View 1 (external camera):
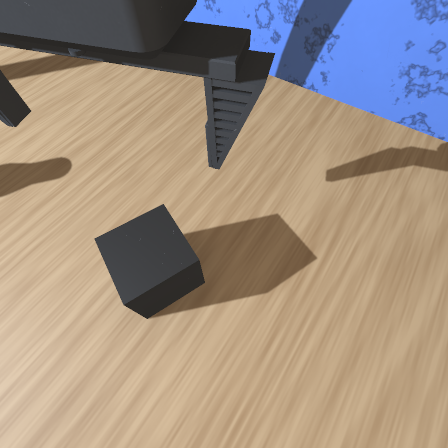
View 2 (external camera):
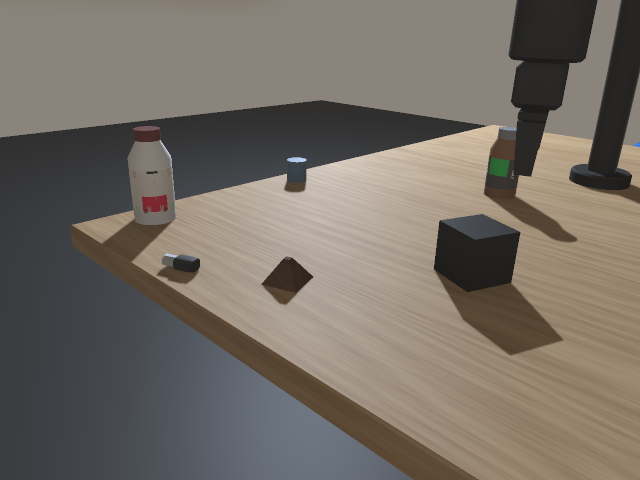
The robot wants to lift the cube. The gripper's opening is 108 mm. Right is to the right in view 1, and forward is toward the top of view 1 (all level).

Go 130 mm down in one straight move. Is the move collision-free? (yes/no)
no
